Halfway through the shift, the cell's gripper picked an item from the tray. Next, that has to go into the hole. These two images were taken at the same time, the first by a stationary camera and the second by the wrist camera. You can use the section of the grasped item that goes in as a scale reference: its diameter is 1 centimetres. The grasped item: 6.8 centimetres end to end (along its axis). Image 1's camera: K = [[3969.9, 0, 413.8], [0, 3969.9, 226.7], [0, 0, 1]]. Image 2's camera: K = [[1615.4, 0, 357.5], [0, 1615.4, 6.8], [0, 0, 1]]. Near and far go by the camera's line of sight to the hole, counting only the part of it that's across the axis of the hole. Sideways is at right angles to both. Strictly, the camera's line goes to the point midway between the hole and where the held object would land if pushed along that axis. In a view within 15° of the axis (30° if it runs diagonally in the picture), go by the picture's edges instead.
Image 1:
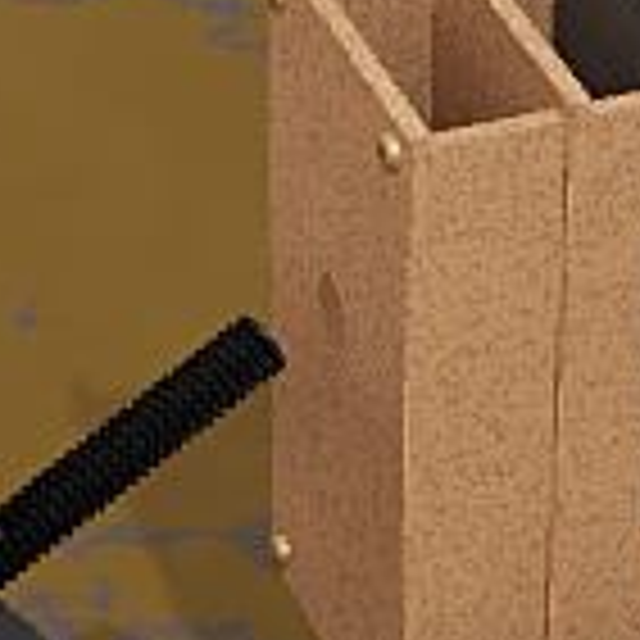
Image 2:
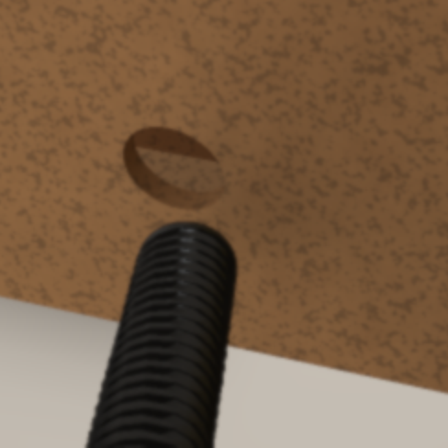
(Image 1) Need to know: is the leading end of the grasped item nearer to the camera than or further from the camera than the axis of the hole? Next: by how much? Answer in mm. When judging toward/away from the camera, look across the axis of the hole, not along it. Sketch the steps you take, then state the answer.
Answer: Image 1: tip at [263, 340], hole at [332, 312]
Image 2: tip at [187, 264], hole at [173, 169]
Let g be the gap along the axis, d the offset away from image 1's camera, and s the offset downward in image 1
s ≈ 1.8 mm
In image 1 it looks 10.1 mm out along the axis: 0.96 g + 0.29 d = 10.1
In image 2 it looks 5.7 mm across the axis (right is positive): 0.91 d + 0.41 s = 5.7
Solving: g = 8.9 mm, d = 5.5 mm
So: Further, 5.5 mm

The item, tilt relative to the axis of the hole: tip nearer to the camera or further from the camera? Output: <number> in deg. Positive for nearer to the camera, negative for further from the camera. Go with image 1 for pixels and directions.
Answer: -3

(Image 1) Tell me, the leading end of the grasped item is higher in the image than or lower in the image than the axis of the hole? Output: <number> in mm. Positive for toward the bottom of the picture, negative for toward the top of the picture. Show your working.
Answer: Tip at [263, 340], hole at [332, 312]
Gap along the axis ≈ 8.9 mm
Pushed straight in, it lands at [323, 327]
Its miss has a component of 13.2 px toward the bottom of the picture
Scale that way ≈ 7.18 px/mm
Offset = 13.2 / 7.18 = 1.8 mm
So: 1.8
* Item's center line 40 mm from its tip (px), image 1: [41, 515]
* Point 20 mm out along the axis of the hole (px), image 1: [195, 342]
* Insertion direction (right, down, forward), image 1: [0.93, -0.20, 0.31]
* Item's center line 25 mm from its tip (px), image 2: [156, 416]
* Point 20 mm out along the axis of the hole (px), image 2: [86, 316]
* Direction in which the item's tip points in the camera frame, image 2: [0.00, -0.34, 0.94]
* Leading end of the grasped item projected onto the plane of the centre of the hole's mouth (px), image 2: [221, 201]

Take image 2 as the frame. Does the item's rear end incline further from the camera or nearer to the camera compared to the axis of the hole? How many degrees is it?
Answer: Nearer, 24°

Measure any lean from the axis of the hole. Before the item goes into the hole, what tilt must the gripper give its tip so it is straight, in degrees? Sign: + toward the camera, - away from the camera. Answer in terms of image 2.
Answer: +24°
